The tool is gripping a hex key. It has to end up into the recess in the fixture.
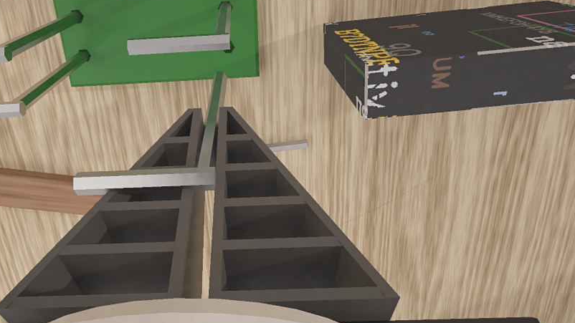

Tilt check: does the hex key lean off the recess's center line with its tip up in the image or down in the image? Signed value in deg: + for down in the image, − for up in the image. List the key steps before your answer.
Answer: Tip at [220, 77]
50 mm back along its center line: [210, 138]
If it were straight, that would be at [214, 137]
The difference has a component of 0.5 px down in the image
At about 4.03 px/mm, that's 0.5 / 4.03 = 0.1 mm
Its back end leans asin(0.1 / 50) = 0° that way
Answer: 0

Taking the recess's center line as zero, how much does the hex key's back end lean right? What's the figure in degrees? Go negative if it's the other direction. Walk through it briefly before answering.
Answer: Tip at [220, 77]
50 mm back along its center line: [210, 138]
If it were straight, that would be at [214, 137]
The difference has a component of 4.2 px left
At about 4.39 px/mm, that's 4.2 / 4.39 = 1.0 mm
Its back end leans asin(1.0 / 50) = 1° that way, so its tip points right
Answer: -1

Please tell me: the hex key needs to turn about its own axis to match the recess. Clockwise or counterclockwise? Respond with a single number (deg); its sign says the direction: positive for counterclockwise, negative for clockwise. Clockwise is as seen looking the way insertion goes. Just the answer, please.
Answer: 0

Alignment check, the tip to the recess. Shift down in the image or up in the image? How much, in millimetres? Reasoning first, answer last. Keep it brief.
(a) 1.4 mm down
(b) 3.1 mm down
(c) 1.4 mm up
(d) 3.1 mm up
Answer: Tip at [220, 77], recess at [227, 47]
Gap along the axis ≈ 38.4 mm
Pushed straight in, it lands at [223, 50]
Its miss has a component of 3.4 px down in the image
Scale that way ≈ 2.47 px/mm
Offset = 3.4 / 2.47 = 1.4 mm
Answer: c
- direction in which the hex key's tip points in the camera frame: [0.02, -0.41, 0.91]
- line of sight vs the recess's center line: 12°
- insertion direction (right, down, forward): [0.00, -0.41, 0.91]
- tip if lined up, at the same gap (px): [226, 73]
